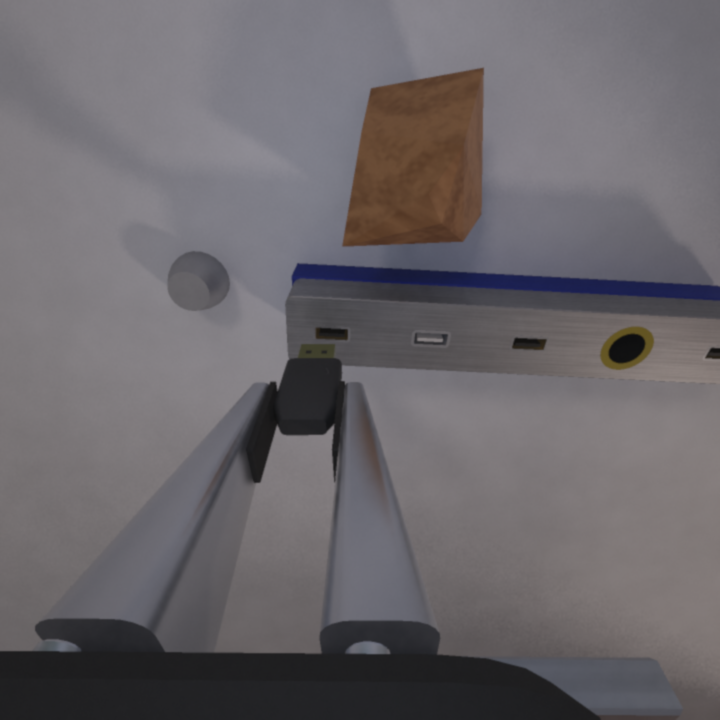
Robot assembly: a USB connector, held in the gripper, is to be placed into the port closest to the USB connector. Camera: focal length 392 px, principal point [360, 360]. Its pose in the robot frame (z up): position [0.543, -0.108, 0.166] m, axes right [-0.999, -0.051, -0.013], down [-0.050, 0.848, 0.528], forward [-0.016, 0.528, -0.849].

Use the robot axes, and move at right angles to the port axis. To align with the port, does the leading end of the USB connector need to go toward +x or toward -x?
-x
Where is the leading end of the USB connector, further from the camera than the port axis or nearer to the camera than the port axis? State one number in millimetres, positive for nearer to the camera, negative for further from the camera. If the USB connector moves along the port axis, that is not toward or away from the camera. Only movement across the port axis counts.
-1
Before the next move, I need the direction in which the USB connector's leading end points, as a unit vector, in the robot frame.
[0.00, 0.00, -1.00]
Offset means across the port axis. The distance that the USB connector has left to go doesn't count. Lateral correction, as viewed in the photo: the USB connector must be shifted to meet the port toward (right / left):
Right
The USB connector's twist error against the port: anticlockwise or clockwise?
The twist error is anticlockwise.
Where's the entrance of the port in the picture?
[331, 333]
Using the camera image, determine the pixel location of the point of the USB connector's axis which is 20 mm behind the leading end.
[312, 381]
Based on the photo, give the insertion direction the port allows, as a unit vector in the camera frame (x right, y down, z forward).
[0.01, -0.53, 0.85]
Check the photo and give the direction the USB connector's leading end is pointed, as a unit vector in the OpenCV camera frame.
[0.01, -0.53, 0.85]
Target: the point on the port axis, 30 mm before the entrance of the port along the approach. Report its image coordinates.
[324, 379]
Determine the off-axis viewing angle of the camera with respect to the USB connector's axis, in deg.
31
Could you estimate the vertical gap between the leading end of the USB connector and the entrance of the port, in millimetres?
11
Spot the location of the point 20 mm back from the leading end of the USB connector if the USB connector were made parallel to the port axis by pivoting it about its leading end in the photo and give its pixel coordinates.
[312, 381]
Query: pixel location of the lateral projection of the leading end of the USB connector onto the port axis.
[329, 348]
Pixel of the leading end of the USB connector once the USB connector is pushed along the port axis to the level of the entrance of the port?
[321, 334]
